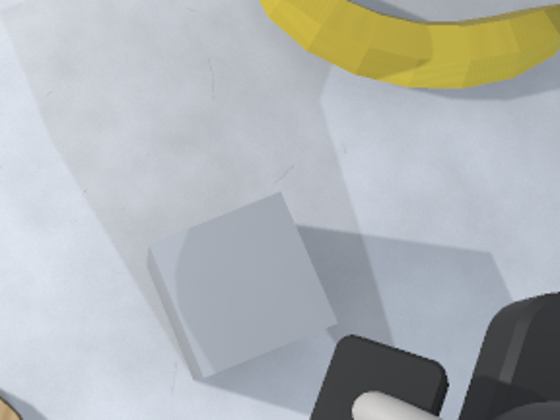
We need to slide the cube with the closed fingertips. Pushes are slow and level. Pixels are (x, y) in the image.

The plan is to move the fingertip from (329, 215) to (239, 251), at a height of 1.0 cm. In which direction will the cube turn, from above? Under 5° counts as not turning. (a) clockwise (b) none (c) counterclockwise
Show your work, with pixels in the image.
In the image, it goes mostly left.
The center of mass is at (234, 292). Projected to the push's height, it's at (229, 296).
The push's line passes above the center of mass.
Pushing left, above the center of mass, turns it counterclockwise.
Answer: c
